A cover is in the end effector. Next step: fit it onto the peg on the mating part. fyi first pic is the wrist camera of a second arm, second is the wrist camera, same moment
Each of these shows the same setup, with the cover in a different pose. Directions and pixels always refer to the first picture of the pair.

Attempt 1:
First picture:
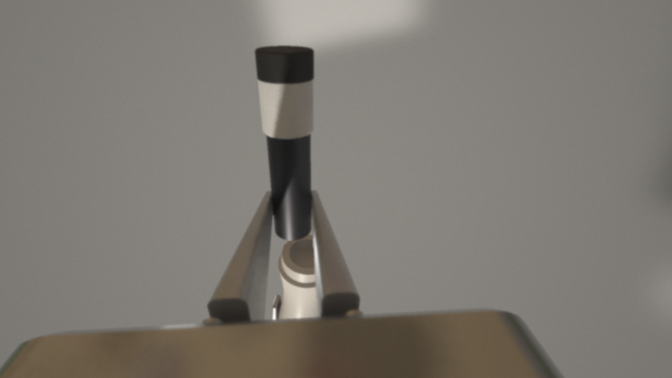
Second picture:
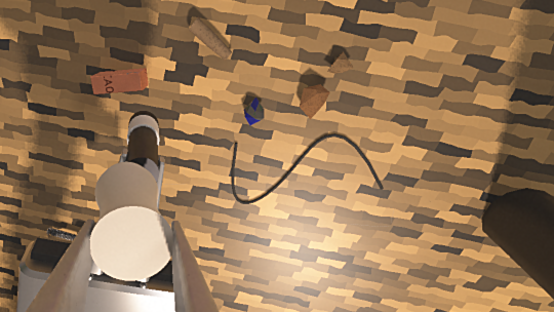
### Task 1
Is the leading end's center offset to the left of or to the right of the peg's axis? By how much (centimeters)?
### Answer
0.69 cm right

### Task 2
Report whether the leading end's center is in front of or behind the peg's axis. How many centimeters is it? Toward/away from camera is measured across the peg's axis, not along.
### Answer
0.27 cm in front

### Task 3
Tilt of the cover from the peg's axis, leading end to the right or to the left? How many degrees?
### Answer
4° right

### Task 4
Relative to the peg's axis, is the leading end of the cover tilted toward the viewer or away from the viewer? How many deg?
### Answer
8° toward

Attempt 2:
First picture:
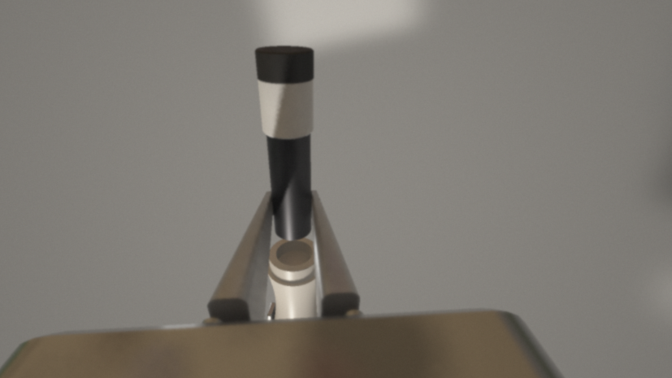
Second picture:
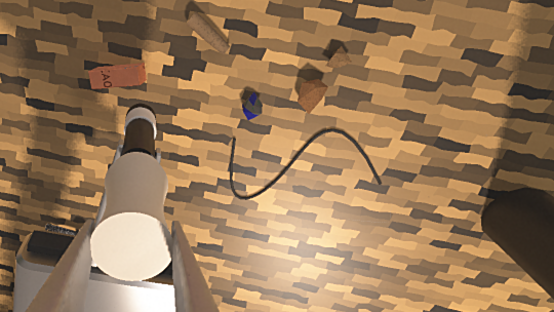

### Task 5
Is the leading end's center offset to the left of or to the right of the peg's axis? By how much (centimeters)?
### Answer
0.00 cm

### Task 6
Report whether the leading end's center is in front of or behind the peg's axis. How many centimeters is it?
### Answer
0.00 cm

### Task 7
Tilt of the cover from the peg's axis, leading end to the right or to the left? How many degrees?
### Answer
0°

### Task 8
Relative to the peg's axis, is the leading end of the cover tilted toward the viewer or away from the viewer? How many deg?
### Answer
0°

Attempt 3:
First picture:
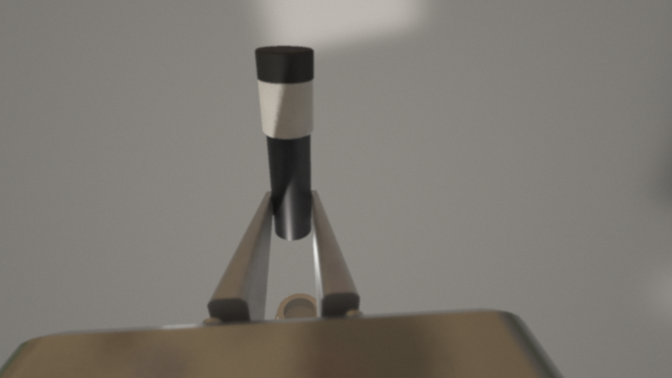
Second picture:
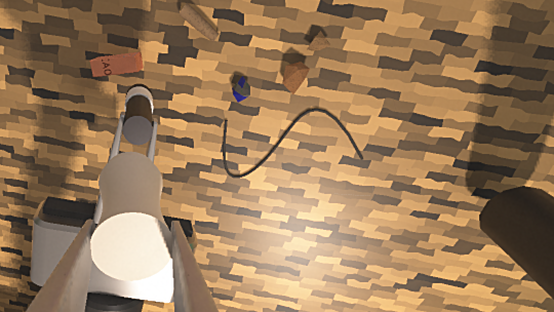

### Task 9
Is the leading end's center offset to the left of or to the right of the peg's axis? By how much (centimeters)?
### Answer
0.17 cm right

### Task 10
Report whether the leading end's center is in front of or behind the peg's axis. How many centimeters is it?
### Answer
0.44 cm in front

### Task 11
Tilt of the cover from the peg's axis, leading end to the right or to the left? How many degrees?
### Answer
2° right

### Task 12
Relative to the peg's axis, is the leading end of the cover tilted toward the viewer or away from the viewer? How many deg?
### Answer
0°

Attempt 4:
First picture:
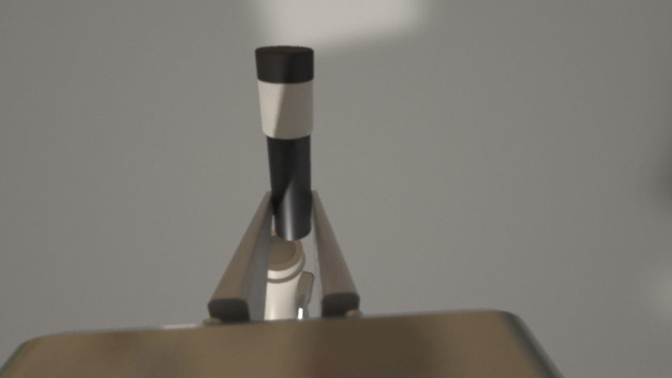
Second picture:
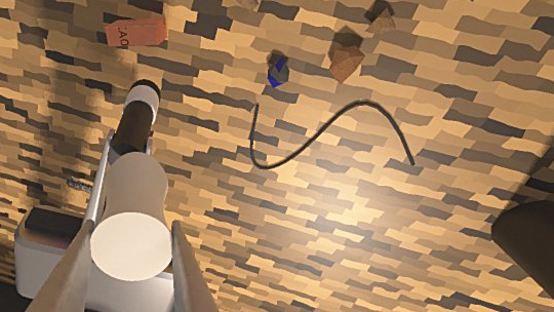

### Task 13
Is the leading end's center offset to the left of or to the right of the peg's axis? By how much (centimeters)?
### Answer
0.85 cm left

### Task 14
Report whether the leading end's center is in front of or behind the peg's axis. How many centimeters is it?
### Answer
0.13 cm behind

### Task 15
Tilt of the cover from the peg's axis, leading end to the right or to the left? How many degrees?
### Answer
4° right

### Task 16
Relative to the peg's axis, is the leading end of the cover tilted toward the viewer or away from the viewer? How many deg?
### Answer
11° toward

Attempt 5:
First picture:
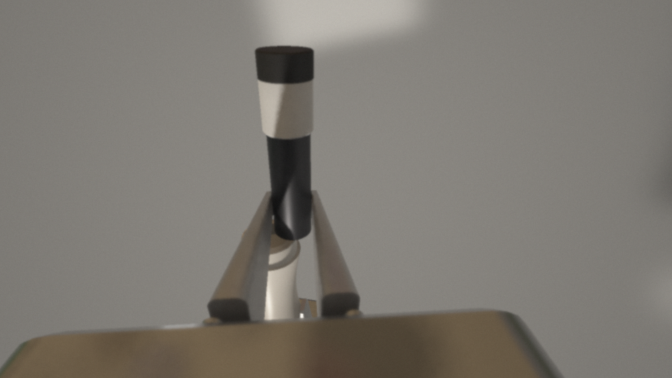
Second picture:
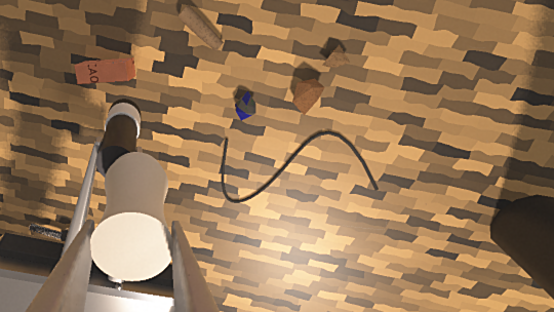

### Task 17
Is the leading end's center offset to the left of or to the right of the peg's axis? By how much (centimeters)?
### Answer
1.20 cm left

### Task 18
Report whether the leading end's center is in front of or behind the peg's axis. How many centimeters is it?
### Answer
0.31 cm in front

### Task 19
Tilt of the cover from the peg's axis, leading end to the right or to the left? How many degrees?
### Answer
0°

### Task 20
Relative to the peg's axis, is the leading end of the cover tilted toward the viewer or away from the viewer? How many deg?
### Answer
0°
